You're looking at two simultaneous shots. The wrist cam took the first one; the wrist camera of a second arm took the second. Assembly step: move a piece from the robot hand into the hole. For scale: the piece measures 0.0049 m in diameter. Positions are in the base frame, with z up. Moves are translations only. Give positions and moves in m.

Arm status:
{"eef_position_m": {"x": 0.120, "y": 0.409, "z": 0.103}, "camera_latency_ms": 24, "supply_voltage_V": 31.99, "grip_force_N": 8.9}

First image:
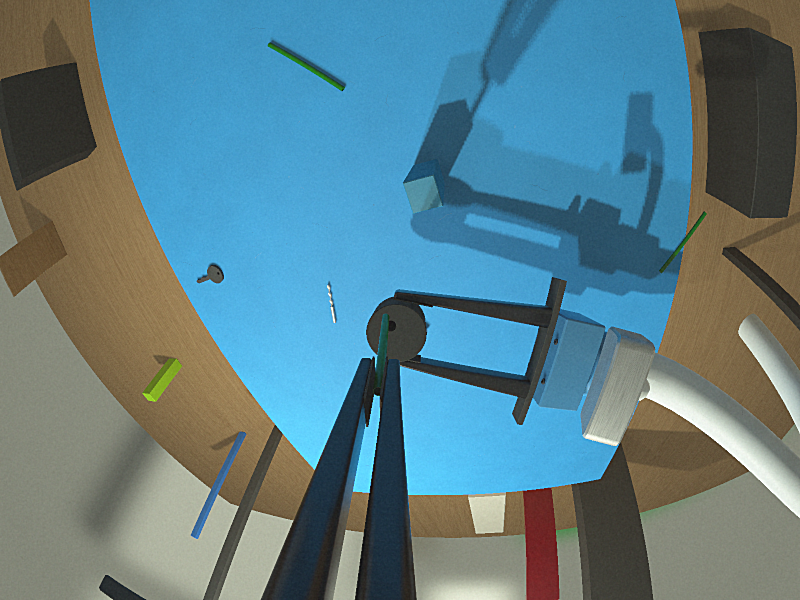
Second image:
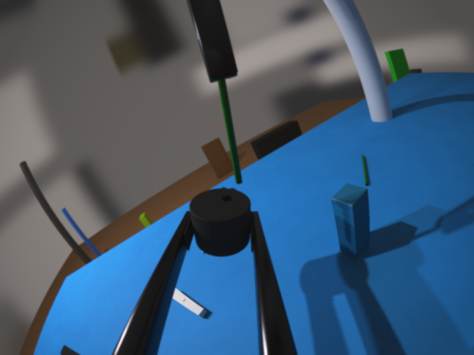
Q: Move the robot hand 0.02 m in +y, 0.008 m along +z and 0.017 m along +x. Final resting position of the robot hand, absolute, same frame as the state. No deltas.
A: {"x": 0.137, "y": 0.429, "z": 0.111}
